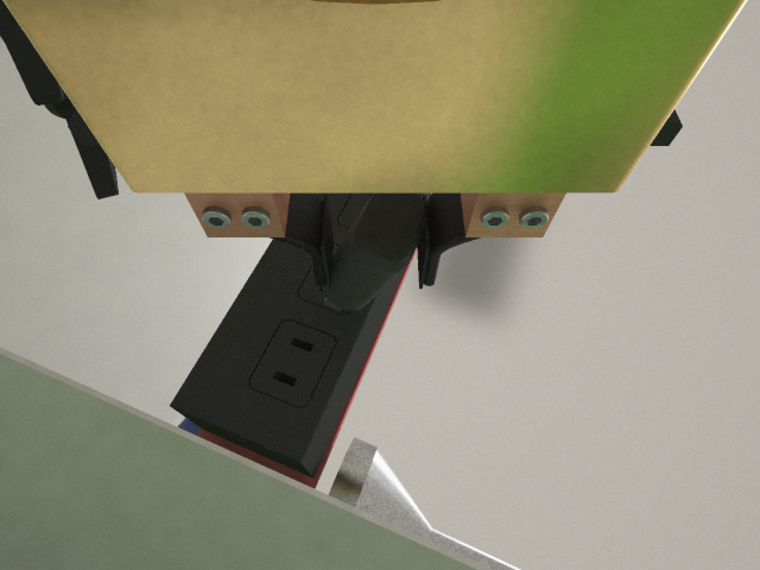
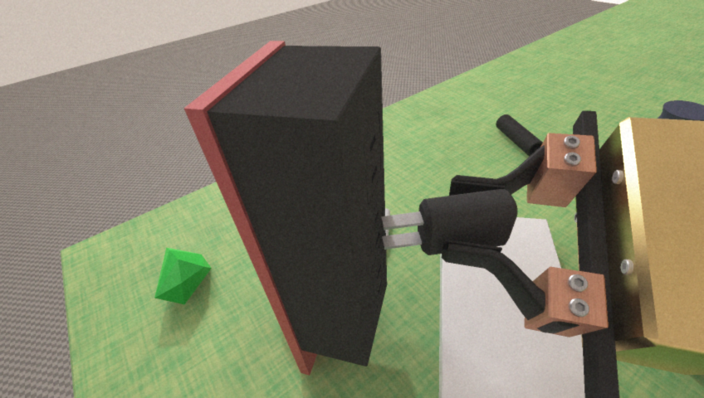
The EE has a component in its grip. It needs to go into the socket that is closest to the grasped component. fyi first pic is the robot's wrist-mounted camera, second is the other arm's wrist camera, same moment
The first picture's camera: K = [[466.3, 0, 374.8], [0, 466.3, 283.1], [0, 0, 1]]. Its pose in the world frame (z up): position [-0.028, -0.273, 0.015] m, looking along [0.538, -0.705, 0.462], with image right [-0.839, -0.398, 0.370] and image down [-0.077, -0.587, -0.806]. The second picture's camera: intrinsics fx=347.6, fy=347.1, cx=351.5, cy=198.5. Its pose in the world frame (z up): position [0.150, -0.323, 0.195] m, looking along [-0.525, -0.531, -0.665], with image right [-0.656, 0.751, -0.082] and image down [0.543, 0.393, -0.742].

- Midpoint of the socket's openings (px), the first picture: (336, 276)
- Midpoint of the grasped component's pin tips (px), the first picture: (338, 291)
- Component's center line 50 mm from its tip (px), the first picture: (390, 227)
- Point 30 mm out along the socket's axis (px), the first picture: (330, 227)
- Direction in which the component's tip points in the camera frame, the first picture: [-0.34, 0.35, 0.87]
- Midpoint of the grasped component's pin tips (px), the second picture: (382, 233)
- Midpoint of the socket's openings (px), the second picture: (377, 229)
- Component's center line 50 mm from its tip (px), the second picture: (497, 218)
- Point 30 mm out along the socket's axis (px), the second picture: (453, 240)
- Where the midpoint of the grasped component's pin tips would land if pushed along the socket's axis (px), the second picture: (379, 233)
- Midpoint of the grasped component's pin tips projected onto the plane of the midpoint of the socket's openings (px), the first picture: (338, 292)
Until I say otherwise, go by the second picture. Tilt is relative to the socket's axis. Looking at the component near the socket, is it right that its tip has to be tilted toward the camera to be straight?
No
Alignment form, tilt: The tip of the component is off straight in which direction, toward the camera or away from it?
The tip is off straight by 15° toward the camera.
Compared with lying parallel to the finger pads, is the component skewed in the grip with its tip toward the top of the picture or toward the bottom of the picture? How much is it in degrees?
Down, 20 degrees
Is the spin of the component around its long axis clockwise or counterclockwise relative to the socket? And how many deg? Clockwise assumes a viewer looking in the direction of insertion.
Counterclockwise, 1 degree
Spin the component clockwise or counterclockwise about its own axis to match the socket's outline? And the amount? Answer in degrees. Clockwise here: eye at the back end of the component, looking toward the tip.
Clockwise, 1 degree
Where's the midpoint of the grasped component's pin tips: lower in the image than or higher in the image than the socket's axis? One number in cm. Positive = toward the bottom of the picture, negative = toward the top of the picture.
+0.15
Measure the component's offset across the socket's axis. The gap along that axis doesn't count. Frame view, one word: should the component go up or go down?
up
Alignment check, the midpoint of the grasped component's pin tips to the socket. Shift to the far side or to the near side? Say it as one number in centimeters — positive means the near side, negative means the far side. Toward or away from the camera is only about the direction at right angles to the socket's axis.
+0.66
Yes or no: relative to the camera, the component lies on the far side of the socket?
Yes
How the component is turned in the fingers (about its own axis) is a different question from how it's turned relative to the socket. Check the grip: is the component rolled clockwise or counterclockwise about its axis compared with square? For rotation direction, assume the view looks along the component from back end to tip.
Clockwise
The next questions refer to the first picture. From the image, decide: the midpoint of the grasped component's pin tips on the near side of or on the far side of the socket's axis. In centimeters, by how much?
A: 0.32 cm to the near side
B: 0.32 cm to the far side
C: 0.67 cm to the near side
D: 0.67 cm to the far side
C
